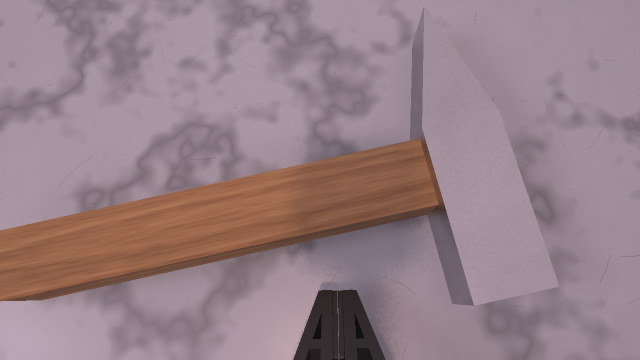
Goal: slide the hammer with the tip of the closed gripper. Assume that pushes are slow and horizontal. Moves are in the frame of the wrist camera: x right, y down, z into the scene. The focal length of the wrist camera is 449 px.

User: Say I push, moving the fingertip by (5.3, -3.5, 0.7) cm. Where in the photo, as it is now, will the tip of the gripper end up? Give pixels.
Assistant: (492, 202)

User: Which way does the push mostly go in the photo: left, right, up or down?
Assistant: right

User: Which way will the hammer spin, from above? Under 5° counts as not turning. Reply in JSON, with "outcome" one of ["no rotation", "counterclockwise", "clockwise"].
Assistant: {"outcome": "counterclockwise"}
